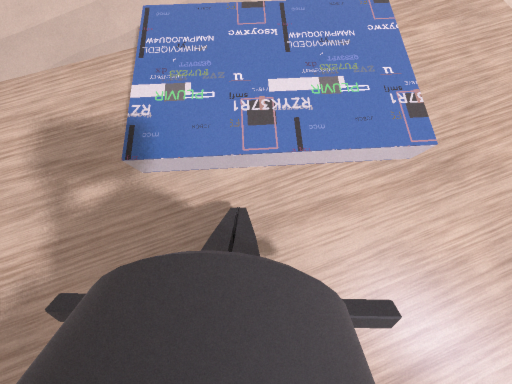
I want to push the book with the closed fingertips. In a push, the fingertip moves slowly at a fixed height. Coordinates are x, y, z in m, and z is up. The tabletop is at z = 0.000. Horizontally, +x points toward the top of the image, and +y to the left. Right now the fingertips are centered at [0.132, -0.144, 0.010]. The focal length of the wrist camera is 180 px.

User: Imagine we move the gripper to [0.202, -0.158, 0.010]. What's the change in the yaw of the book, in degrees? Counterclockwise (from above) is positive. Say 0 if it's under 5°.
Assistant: 0

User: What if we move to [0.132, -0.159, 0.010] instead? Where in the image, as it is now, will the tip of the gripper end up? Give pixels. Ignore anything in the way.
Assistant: [263, 213]

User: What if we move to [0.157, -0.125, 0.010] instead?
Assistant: [209, 174]
